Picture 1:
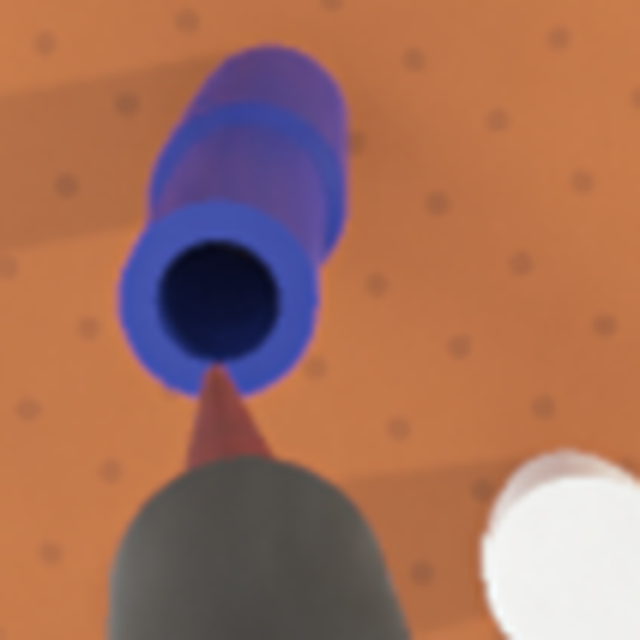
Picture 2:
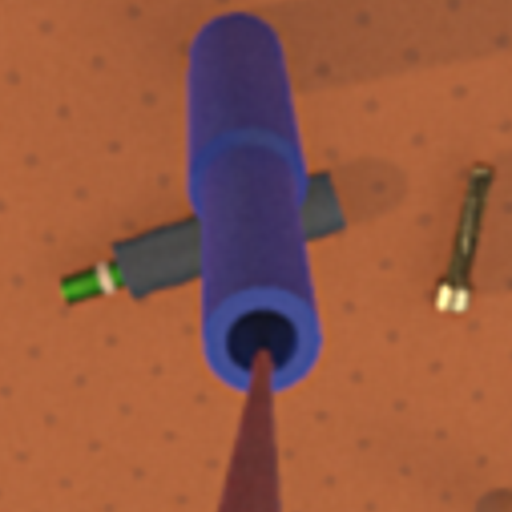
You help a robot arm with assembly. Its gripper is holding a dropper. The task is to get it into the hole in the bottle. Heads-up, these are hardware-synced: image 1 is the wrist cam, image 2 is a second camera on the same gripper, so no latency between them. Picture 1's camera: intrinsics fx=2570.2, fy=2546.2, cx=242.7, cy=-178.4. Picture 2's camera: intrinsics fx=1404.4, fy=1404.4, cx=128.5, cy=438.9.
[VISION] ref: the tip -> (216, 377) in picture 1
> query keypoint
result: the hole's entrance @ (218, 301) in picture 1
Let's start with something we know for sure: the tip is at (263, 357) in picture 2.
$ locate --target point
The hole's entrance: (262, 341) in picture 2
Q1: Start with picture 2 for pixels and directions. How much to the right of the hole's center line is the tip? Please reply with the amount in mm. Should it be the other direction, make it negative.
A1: 0.0
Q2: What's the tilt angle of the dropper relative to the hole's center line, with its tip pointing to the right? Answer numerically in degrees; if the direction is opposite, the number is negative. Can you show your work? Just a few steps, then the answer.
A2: Tip at (263, 357)
20 mm back along its center line: (255, 451)
If it were straight, that would be at (272, 452)
The difference has a component of 16.8 px to the left
At about 10.28 px/mm, that's 16.8 / 10.28 = 1.6 mm
Its back end leans asin(1.6 / 20) = 5° that way, so its tip points to the right
So: 5
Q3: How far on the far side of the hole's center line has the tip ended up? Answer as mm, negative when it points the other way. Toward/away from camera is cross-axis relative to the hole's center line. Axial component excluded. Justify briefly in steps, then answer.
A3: Tip at (263, 357), hole at (262, 341)
Gap along the axis ≈ 10.3 mm
Pushed straight in, it lands at (259, 316)
Its miss has a component of 25.0 px nearer to the camera
Scale that way ≈ 7.69 px/mm
Offset = 25.0 / 7.69 = 3.3 mm
So: -3.3
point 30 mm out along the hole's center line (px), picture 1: (191, 391)
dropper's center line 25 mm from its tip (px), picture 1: (229, 470)
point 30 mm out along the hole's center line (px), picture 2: (274, 478)
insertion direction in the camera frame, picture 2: [0.04, -0.51, 0.86]
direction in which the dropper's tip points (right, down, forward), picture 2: [0.12, -0.51, 0.85]
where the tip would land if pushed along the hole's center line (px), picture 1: (223, 347)
